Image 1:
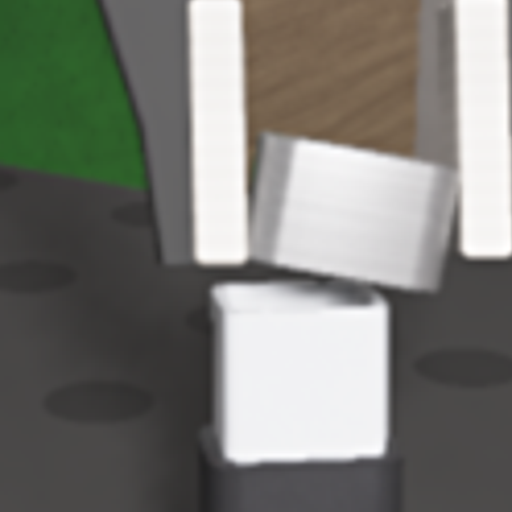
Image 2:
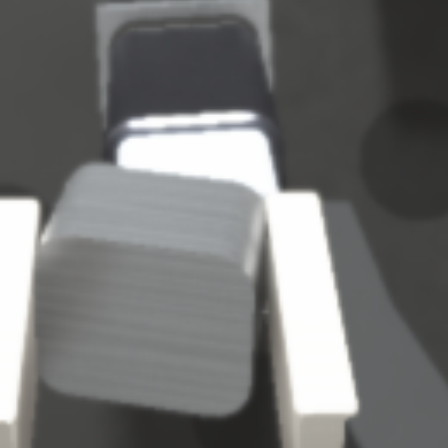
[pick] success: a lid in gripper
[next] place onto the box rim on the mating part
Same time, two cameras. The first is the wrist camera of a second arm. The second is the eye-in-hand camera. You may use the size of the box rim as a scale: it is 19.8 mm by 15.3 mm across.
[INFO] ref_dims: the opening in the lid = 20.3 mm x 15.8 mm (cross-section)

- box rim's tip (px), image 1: [298, 296]
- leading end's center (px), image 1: [335, 270]
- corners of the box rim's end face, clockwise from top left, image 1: [211, 285], [366, 280], [389, 308], [225, 314]
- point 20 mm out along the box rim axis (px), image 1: [297, 136]
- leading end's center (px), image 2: [165, 245]
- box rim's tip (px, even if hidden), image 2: [201, 257]
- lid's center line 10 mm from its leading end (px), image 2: [149, 298]
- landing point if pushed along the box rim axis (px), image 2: [165, 228]
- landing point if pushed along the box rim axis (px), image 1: [335, 302]
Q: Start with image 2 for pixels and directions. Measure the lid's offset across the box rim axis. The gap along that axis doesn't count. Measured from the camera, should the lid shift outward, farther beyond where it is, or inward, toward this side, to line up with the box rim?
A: Outward
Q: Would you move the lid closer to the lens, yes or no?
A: No
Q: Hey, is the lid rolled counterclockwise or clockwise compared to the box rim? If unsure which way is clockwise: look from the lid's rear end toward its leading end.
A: clockwise
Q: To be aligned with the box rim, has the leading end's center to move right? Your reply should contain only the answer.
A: yes
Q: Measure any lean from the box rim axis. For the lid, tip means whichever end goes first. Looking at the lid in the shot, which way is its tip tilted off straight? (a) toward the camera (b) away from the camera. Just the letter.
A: a
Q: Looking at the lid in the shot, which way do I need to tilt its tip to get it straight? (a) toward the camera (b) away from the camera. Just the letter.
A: b
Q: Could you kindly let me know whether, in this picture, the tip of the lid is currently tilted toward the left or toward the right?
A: The tip is tilted toward the right.
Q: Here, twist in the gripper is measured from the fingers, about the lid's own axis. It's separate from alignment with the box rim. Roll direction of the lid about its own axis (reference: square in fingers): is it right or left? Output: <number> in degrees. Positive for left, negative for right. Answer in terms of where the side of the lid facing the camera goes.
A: -2
